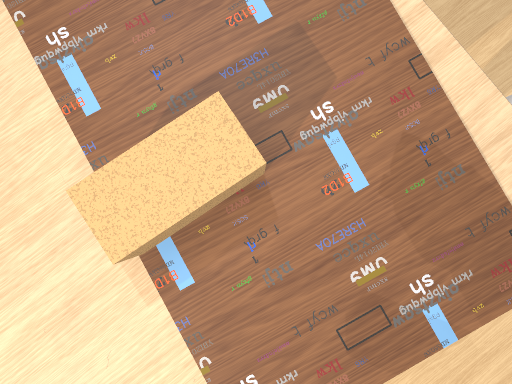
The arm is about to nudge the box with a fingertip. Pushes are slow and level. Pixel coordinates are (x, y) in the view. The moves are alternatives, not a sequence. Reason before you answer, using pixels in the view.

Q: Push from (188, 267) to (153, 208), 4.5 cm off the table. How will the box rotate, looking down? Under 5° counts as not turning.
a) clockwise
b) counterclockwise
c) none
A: Center of mass: (176, 181)
Looking along the push, its line passes 2.3 cm left of the center of mass.
Pushing on the left turns it clockwise.
Answer: a

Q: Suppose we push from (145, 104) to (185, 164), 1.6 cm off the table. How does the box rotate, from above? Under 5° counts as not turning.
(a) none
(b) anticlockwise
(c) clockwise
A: Center of mass: (176, 181)
Looking along the push, its line passes 1.1 cm left of the center of mass.
Pushing on the left turns it clockwise.
Answer: c

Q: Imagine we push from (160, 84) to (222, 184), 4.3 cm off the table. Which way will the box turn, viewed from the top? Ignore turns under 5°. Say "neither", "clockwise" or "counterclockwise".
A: Center of mass: (176, 181)
Looking along the push, its line passes 2.8 cm left of the center of mass.
Pushing on the left turns it clockwise.
Answer: clockwise
